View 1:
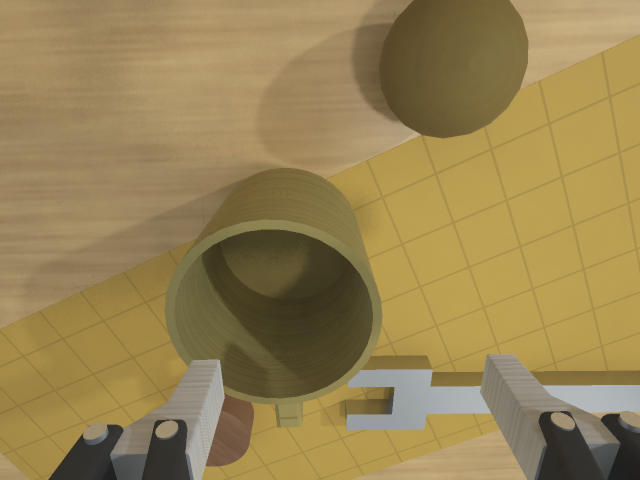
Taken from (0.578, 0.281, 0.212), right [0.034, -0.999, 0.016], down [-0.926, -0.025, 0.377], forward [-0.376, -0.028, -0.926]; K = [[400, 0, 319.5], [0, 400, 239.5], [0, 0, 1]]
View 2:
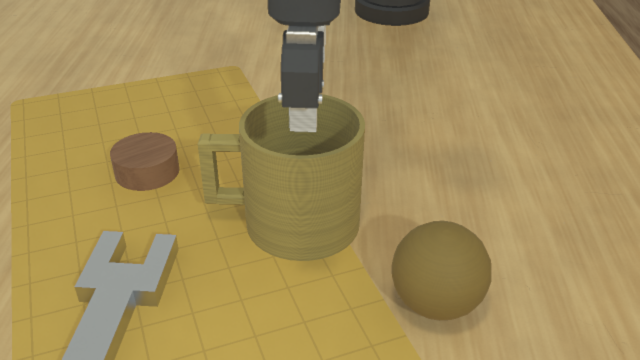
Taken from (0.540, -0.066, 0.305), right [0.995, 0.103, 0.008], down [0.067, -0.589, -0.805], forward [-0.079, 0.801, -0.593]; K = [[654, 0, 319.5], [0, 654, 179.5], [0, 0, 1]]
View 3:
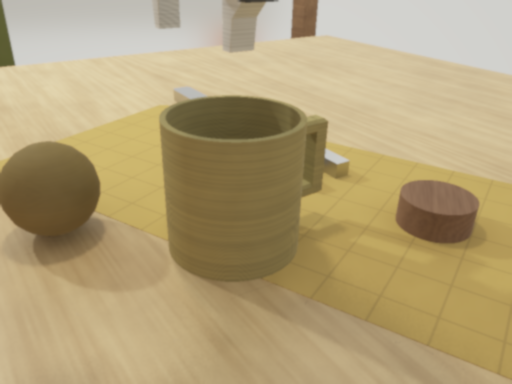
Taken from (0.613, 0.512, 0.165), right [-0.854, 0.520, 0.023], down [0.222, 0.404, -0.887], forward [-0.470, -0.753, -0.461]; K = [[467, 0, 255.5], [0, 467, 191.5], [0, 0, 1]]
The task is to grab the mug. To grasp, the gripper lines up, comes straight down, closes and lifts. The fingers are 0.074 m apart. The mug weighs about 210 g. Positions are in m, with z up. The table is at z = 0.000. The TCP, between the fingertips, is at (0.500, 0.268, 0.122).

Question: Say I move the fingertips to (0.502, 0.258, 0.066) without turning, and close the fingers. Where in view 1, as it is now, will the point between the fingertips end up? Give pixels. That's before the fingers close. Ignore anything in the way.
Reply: (363, 278)

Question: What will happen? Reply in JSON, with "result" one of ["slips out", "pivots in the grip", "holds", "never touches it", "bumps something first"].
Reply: {"result": "holds"}

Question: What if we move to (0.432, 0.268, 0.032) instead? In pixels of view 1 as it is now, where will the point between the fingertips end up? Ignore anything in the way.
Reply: (330, 362)

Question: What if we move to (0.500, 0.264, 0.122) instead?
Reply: (365, 377)

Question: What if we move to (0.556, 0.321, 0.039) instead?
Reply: (216, 129)

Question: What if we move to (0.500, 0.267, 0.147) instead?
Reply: (367, 454)

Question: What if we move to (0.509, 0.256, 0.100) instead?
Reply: (385, 308)

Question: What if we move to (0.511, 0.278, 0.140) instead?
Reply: (319, 393)

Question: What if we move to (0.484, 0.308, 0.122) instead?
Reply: (212, 416)

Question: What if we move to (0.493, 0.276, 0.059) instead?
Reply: (320, 288)
